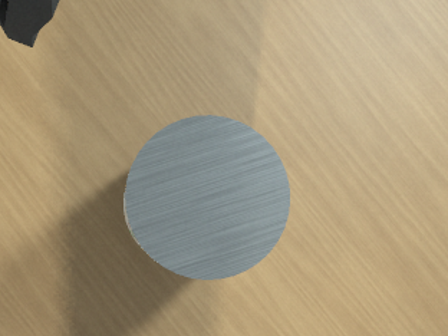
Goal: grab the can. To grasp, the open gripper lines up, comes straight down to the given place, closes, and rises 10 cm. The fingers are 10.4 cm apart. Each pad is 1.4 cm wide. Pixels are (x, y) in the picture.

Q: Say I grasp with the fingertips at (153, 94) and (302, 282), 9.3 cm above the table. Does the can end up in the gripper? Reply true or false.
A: true
